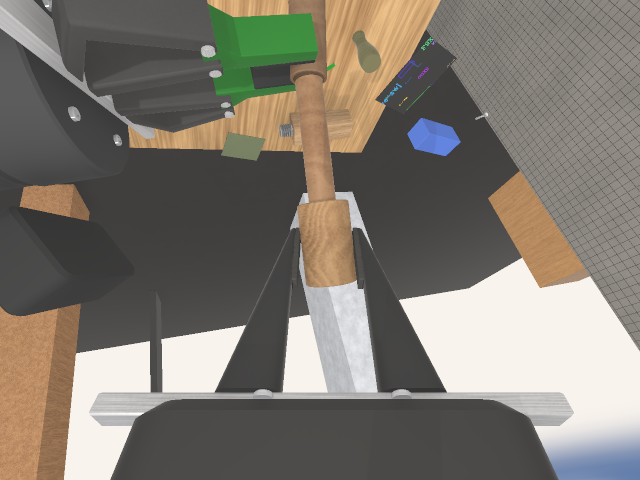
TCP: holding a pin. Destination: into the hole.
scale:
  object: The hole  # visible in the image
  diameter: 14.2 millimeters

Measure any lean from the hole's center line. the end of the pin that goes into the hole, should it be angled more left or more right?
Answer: right
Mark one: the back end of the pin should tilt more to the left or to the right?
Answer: left
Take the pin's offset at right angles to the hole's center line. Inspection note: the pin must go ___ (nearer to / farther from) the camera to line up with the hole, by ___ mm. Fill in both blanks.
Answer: Farther from, 1.7 mm
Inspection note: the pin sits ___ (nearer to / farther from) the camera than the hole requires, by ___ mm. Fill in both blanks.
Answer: Nearer to, 1.7 mm
